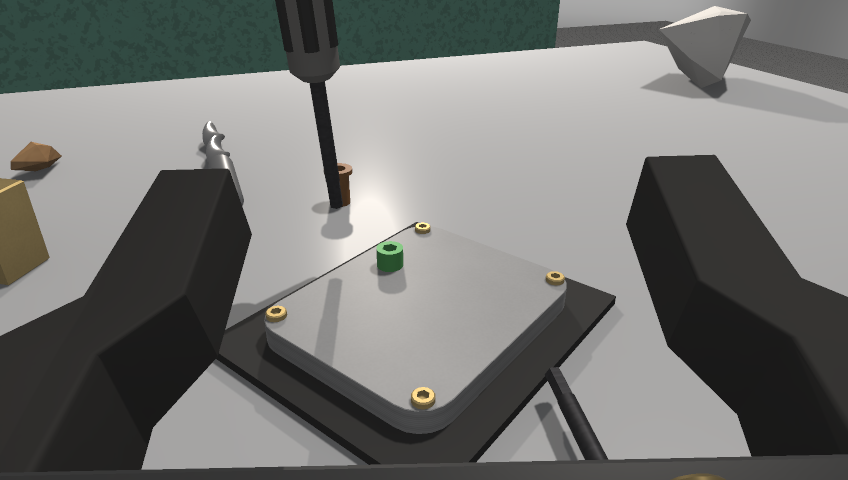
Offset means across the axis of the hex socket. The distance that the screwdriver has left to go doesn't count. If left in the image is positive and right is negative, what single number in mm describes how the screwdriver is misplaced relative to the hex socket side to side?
+17 mm

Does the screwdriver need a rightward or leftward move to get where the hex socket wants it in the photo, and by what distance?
Rightward, 17 mm

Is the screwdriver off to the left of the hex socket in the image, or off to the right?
It's off to the left.

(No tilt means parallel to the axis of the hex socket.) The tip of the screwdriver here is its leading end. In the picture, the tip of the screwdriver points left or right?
right

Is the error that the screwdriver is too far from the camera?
Yes

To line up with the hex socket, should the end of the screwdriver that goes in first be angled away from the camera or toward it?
toward

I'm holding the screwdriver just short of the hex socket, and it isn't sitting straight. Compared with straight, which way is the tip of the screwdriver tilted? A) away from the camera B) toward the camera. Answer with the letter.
A
